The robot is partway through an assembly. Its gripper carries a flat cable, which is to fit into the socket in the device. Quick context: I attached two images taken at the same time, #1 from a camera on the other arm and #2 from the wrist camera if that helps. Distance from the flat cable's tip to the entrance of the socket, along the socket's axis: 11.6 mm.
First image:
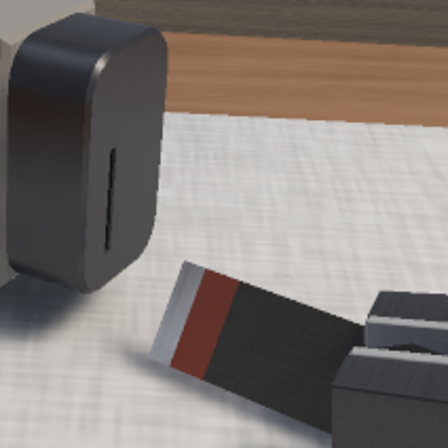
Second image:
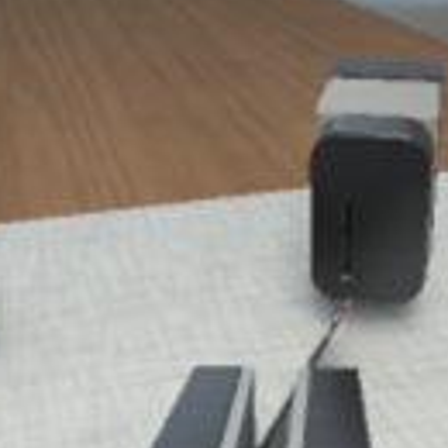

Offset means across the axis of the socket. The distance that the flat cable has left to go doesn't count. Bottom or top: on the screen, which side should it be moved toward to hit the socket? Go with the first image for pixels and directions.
top
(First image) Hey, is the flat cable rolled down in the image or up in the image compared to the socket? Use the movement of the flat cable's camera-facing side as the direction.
up
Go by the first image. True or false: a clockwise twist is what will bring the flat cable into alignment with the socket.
False
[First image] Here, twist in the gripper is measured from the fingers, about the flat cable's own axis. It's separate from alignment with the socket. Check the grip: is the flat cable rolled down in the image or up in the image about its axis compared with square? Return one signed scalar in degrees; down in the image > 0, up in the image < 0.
-30
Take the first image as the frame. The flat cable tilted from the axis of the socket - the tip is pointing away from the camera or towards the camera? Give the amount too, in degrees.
8° away
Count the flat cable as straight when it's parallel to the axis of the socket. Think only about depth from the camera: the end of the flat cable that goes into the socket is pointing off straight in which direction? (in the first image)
Away from the camera
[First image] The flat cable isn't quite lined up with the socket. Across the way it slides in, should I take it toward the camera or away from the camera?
toward
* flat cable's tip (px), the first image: (166, 309)
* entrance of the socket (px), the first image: (110, 201)
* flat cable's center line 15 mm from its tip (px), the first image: (250, 342)
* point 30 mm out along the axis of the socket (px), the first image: (295, 251)
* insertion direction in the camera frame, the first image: [-0.86, -0.30, 0.42]
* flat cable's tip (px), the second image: (332, 325)
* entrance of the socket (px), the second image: (346, 241)
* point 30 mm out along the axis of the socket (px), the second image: (329, 306)
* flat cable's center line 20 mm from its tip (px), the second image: (304, 374)
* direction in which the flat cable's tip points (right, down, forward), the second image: [0.26, -0.44, 0.86]
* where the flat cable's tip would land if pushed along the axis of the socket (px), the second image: (338, 300)
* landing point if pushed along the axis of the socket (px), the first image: (100, 289)
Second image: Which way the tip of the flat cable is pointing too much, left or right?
It points too much to the right.
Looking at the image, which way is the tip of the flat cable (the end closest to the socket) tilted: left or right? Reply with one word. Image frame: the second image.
right
